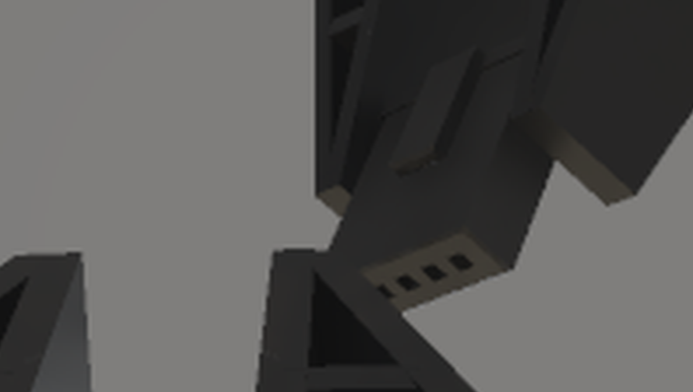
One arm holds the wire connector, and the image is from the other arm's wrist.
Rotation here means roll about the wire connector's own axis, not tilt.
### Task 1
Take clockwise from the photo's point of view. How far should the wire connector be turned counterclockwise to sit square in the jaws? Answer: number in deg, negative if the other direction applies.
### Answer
-2
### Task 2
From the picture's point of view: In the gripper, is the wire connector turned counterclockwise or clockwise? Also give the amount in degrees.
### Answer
2° counterclockwise
